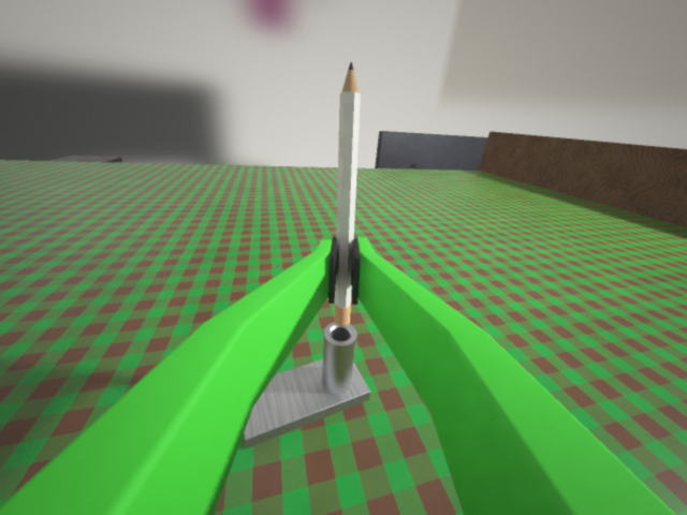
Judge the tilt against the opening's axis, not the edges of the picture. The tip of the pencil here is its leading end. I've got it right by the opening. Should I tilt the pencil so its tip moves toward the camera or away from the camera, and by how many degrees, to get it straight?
Tip away from the camera, 8°
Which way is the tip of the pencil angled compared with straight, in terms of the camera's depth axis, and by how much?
Toward the camera, 8°
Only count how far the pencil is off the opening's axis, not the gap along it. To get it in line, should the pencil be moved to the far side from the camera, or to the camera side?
To the far side from the camera, 2.7 mm.
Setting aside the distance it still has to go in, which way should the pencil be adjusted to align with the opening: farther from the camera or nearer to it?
Farther
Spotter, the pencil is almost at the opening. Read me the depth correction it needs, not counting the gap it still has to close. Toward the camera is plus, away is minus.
-2.7 mm
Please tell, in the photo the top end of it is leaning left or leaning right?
left
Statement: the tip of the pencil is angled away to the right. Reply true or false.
true
